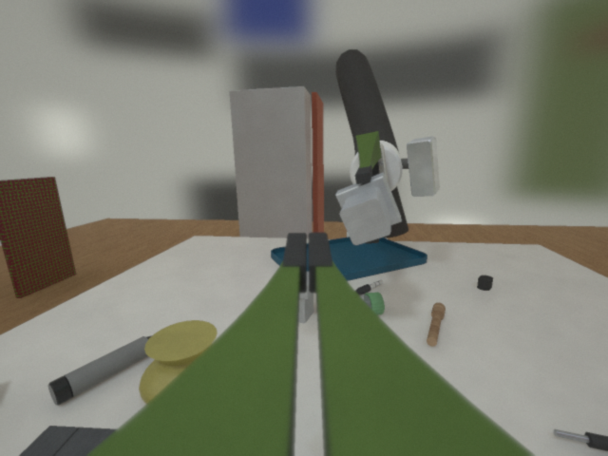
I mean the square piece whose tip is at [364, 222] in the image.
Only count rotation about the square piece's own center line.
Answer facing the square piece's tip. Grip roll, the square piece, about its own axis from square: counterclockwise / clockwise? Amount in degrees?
counterclockwise, 14°
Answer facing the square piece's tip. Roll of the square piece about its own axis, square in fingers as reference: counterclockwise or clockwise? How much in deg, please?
counterclockwise, 14°
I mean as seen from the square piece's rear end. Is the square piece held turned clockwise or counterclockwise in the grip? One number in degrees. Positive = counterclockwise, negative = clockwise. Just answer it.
-14
